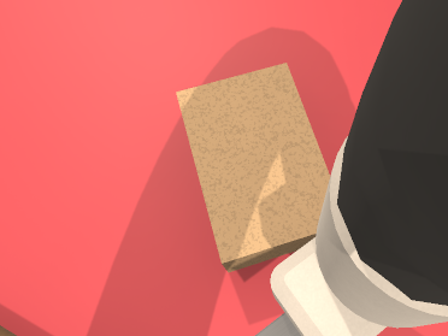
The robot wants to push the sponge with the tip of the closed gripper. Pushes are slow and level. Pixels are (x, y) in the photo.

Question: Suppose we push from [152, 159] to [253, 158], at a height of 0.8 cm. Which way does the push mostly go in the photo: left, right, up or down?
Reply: right

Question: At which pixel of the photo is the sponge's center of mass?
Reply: [258, 164]

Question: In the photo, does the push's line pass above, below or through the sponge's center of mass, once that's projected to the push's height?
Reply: Above it

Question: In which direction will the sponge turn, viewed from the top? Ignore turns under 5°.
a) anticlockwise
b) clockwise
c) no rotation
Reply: b
